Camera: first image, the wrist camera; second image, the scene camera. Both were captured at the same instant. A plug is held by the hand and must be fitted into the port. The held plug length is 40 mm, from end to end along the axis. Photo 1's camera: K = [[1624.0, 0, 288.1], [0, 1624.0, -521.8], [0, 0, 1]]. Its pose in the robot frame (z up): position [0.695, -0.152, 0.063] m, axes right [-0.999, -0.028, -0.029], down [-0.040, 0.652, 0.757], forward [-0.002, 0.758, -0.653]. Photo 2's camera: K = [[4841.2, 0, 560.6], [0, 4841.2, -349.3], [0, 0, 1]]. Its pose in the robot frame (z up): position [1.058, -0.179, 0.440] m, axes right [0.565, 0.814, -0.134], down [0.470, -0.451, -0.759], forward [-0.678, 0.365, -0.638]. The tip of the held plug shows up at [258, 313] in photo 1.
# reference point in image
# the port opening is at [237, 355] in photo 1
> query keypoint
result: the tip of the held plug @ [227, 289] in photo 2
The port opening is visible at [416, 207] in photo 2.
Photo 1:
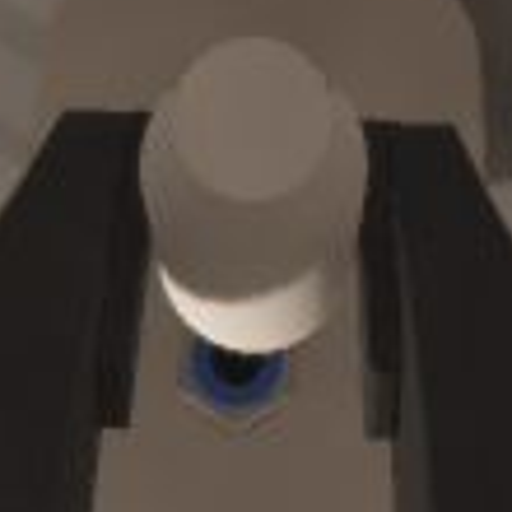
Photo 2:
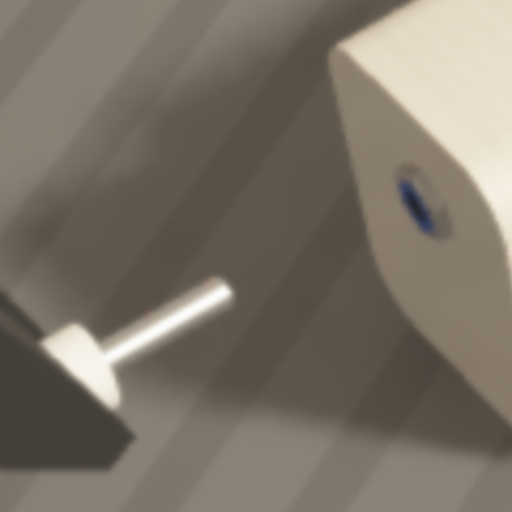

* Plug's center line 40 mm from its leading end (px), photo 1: [252, 117]
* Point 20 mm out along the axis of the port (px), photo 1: [238, 282]
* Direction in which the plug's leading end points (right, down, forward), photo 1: [-0.01, 0.62, 0.79]
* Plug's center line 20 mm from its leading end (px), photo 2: [78, 374]
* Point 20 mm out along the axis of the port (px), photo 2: [272, 292]
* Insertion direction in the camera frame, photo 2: [0.81, -0.45, 0.37]
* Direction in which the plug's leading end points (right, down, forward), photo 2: [0.81, -0.42, 0.41]
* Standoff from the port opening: 24.8 mm
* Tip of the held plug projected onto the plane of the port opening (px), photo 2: [406, 183]
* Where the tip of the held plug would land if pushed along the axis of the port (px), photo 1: [253, 400]
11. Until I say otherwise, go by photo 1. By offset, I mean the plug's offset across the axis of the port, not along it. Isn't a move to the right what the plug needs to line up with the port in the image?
No
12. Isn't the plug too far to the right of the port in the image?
Yes
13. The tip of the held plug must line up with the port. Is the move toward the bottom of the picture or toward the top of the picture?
Up
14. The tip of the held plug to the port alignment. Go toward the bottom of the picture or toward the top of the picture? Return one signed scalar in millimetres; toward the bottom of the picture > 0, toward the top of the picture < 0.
-3.0
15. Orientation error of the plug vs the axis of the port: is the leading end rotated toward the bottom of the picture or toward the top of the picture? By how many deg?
Up, 3 degrees
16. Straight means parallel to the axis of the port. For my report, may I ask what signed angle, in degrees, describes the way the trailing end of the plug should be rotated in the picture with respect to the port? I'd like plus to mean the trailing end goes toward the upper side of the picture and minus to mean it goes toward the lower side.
+3°
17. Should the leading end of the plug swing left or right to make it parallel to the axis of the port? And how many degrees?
Left, 1 degree
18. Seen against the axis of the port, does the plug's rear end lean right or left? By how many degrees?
Left, 1 degree
